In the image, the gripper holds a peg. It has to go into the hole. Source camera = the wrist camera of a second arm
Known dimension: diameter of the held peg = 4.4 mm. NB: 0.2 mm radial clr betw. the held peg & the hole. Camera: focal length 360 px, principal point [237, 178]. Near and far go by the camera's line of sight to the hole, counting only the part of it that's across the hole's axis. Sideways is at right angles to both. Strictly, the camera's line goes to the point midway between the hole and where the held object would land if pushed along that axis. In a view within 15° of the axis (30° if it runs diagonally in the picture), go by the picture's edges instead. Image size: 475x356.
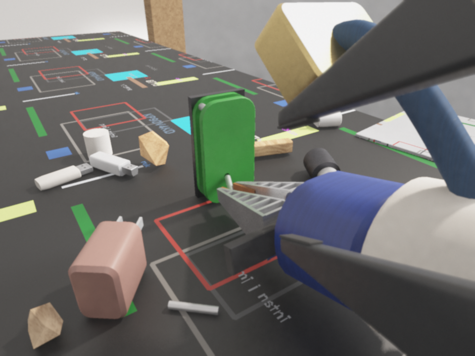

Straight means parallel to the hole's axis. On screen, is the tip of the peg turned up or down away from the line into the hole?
up
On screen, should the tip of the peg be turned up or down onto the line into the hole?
down
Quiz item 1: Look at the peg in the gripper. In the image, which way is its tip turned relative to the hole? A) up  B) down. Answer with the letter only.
A
